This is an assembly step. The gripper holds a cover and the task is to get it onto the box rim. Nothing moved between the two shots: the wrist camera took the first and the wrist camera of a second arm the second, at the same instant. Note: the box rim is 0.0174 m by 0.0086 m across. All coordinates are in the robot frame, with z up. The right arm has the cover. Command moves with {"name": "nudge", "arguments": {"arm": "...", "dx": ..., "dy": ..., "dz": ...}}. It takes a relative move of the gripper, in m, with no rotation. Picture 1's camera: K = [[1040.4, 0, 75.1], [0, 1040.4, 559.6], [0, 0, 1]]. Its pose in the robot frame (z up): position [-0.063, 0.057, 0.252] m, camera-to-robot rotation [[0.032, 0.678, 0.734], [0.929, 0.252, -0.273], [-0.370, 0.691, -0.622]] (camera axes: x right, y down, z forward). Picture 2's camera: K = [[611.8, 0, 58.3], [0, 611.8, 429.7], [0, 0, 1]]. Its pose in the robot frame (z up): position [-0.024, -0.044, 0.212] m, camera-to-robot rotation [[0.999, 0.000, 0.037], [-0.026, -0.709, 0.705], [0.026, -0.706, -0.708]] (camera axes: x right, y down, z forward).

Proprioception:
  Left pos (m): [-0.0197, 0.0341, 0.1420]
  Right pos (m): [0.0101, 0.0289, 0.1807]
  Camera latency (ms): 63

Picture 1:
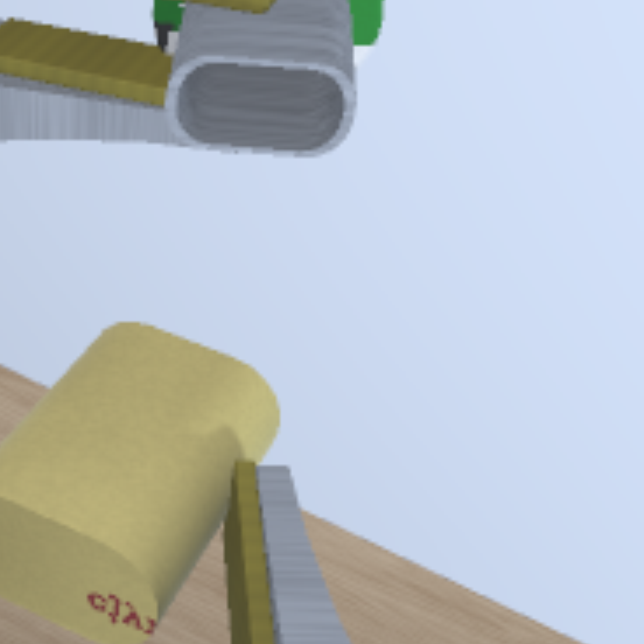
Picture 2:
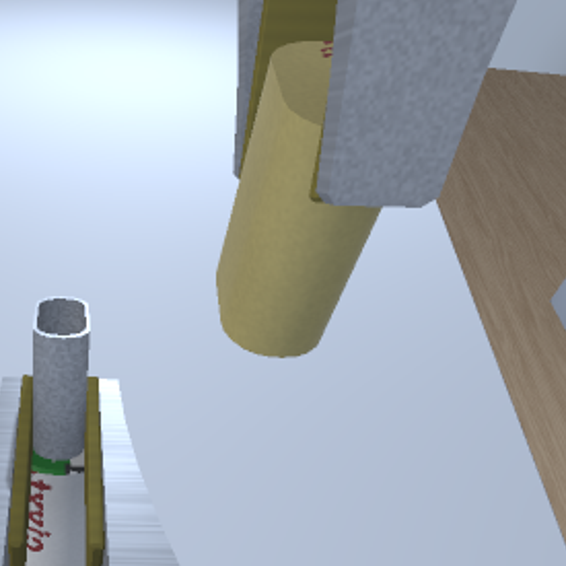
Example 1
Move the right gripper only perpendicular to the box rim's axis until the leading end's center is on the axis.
{"name": "nudge", "arguments": {"arm": "right", "dx": -0.0300, "dy": 0.0052, "dz": -0.0012}}
